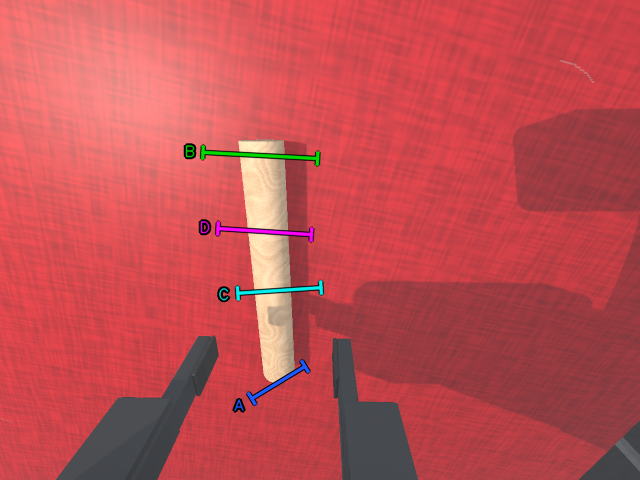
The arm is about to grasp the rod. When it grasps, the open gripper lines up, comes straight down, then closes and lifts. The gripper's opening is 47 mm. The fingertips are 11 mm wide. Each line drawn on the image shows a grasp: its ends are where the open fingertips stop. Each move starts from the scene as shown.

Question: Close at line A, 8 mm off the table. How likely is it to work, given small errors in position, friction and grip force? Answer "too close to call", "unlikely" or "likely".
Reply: unlikely

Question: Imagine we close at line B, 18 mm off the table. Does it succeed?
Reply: No
